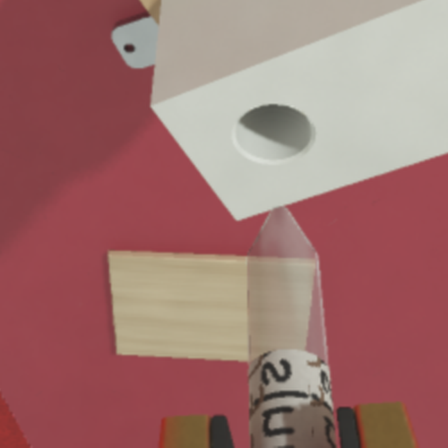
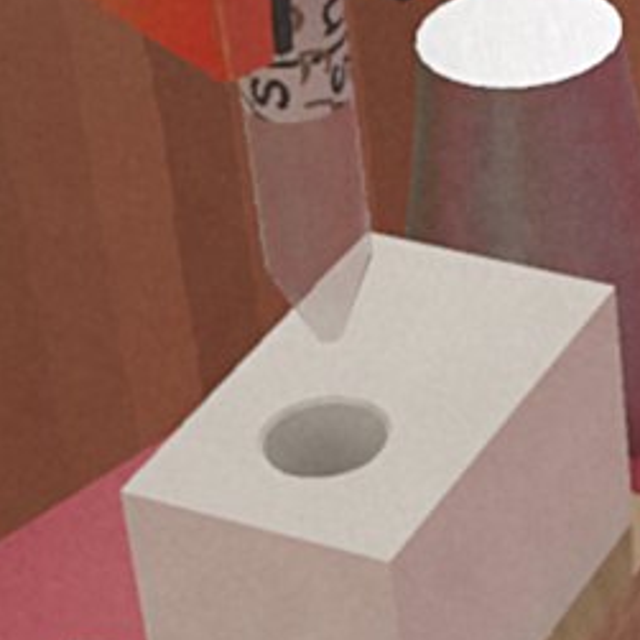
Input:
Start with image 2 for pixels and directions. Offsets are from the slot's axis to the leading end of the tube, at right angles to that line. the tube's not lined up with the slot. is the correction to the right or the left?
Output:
to the left

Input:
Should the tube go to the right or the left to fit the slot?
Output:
It should go to the left.

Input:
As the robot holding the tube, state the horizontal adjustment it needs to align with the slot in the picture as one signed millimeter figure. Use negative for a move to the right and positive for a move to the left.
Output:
+1.9 mm

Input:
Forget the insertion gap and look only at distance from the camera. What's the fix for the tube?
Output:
Move it away from the camera.

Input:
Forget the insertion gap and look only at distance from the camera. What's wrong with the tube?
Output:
Too close to the camera.
